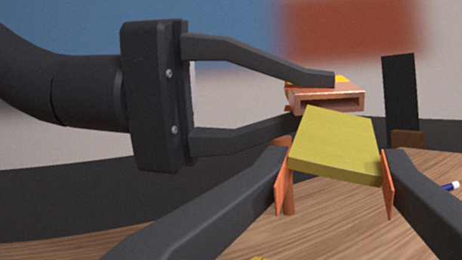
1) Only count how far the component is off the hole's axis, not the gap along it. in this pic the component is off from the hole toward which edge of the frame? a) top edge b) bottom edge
b

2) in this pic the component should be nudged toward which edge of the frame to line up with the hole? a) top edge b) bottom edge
a

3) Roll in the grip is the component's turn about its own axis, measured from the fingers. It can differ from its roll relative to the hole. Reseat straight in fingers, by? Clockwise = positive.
-12°

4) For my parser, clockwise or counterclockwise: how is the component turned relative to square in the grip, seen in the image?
clockwise

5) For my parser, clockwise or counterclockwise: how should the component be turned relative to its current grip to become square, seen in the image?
counterclockwise

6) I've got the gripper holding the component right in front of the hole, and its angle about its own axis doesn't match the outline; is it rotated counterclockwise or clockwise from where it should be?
It's rotated 12° clockwise from where it should be.

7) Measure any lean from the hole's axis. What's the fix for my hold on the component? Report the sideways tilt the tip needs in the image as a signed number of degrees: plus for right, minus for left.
-17°

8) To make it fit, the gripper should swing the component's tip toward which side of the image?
Left
